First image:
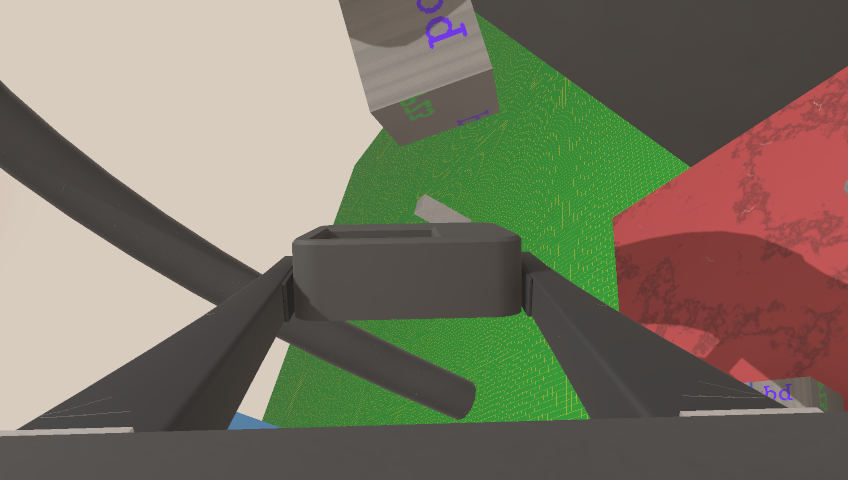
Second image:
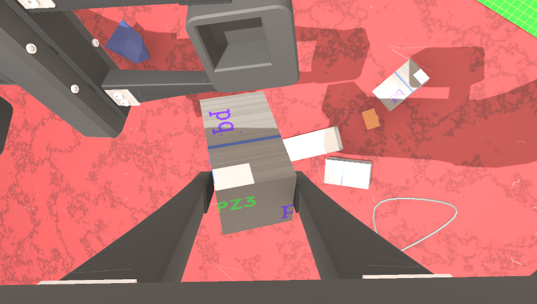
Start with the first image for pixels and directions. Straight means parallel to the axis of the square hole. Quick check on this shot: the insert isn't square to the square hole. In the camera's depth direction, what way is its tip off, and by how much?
Toward the camera, 15°
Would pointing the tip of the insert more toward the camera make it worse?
Yes
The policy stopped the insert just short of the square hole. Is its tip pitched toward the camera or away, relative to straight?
Its tip is pitched toward the camera.
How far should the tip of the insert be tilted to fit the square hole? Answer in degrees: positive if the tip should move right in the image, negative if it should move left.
-15°
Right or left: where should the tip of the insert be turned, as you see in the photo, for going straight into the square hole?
left
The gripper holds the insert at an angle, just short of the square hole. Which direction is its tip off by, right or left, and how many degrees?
Right, 15 degrees
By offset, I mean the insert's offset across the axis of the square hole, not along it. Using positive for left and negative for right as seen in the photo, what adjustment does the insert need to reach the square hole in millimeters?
+16.9 mm
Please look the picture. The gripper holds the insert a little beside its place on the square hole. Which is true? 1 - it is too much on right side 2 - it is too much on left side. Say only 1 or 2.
1
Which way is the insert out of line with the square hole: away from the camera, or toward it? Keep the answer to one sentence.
It is out of line toward the camera.
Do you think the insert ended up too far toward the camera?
Yes
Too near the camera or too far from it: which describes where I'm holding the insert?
Too near the camera.
